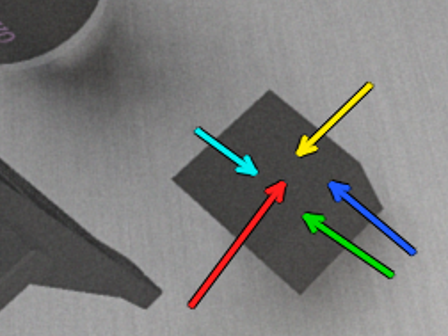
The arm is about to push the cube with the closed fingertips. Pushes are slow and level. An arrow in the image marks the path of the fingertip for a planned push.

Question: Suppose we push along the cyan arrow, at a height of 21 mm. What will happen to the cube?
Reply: It slides along with almost no turn.
